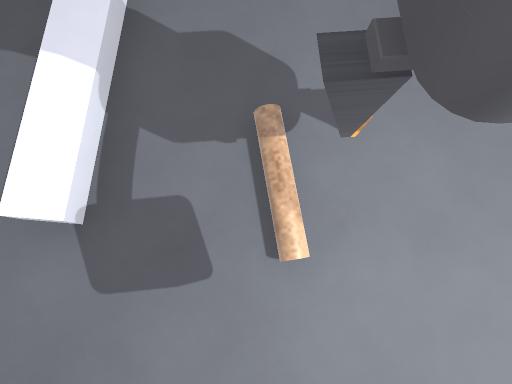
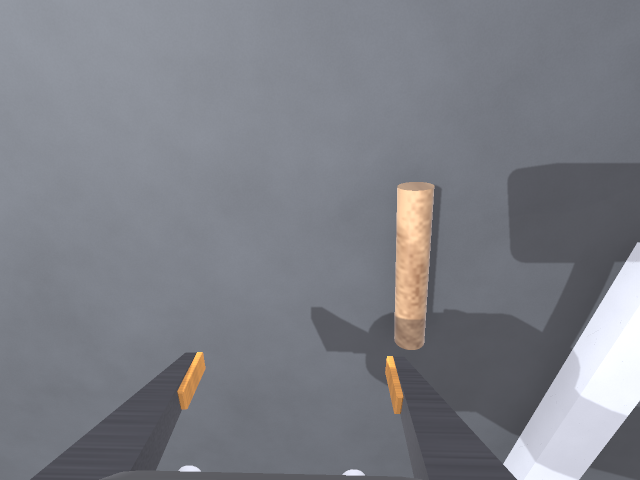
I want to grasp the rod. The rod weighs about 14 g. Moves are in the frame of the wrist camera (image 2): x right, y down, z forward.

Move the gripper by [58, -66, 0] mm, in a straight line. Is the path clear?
Yes

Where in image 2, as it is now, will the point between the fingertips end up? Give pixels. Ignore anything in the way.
[449, 185]
